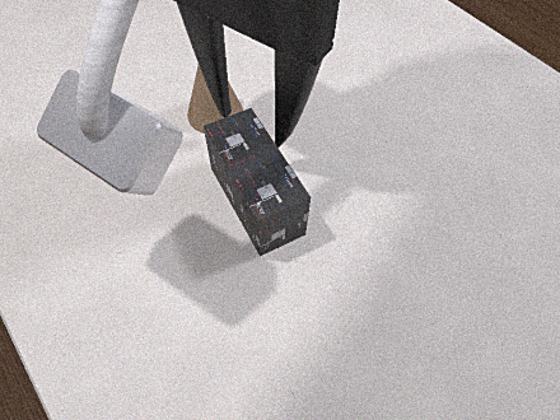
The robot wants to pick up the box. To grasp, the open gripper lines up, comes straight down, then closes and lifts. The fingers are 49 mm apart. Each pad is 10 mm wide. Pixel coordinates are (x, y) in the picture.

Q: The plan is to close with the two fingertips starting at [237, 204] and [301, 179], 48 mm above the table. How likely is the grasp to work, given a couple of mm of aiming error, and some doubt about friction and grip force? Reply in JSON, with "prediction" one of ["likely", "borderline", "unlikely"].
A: {"prediction": "borderline"}
